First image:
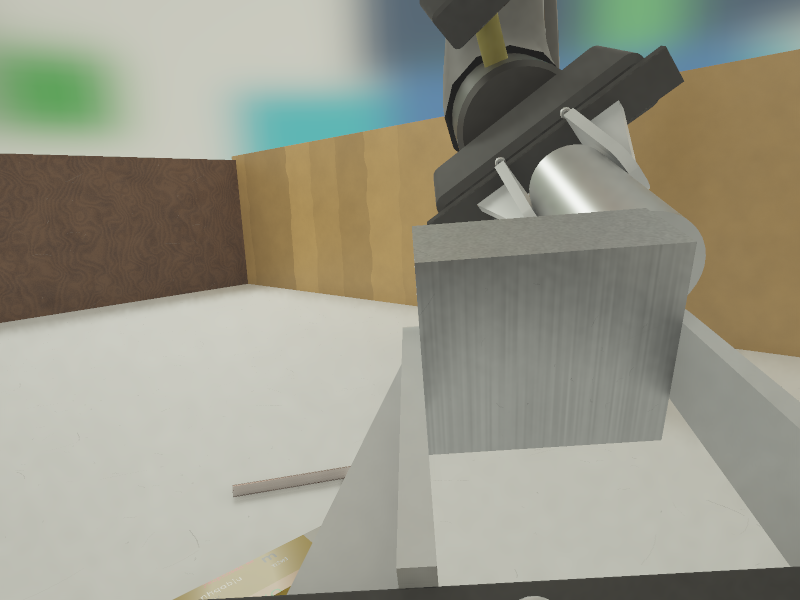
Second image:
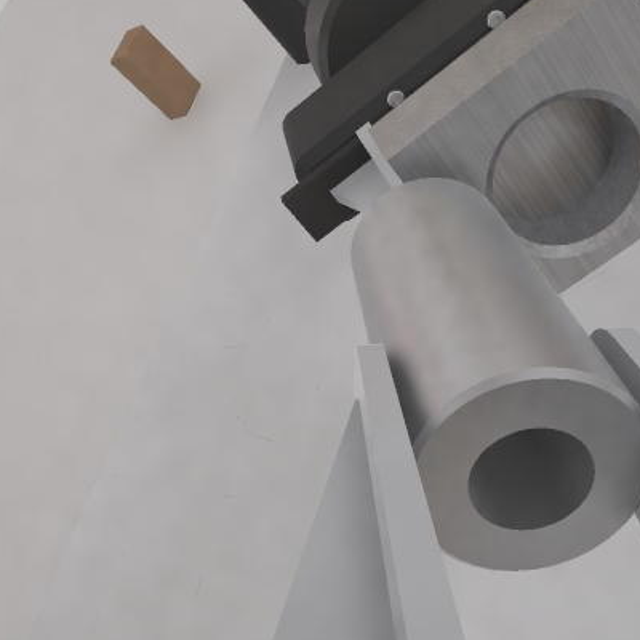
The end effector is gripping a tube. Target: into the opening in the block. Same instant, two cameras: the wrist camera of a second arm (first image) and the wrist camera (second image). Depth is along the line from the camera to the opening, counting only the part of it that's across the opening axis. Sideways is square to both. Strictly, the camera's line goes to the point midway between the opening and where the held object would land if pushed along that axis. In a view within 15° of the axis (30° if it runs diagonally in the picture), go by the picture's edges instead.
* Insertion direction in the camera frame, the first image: [0.00, 0.44, -0.90]

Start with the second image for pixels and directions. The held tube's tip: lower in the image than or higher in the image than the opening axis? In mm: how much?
Lower, 12.4 mm

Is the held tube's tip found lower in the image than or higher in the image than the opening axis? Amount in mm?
Lower, 12.4 mm
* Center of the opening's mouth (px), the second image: [572, 177]
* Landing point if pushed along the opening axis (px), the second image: [420, 239]

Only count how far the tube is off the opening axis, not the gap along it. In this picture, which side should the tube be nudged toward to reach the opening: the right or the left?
It should be nudged toward the right.

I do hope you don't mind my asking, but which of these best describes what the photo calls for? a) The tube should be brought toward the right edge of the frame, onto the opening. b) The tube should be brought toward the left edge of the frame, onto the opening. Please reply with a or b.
a
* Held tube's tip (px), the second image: [428, 252]
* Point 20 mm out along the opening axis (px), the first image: [509, 287]
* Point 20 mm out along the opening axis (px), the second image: [614, 213]
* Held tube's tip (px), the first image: [642, 268]
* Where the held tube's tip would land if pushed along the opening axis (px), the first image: [653, 278]
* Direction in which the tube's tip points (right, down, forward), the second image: [-0.02, -0.45, 0.89]
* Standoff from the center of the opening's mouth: 6.6 mm

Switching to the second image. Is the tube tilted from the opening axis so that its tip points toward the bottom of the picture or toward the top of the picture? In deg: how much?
Down, 1°
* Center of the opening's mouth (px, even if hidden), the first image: [525, 320]

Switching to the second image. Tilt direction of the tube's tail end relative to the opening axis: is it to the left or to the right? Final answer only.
Left

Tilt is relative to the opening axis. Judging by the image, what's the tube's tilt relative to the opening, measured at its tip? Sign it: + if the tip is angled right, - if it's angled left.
3°
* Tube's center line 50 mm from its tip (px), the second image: [488, 385]
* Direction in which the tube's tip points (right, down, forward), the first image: [-0.03, 0.48, -0.88]

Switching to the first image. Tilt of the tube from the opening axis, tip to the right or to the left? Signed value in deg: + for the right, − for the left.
-3

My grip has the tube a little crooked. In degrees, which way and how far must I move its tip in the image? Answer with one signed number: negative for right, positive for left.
-3°
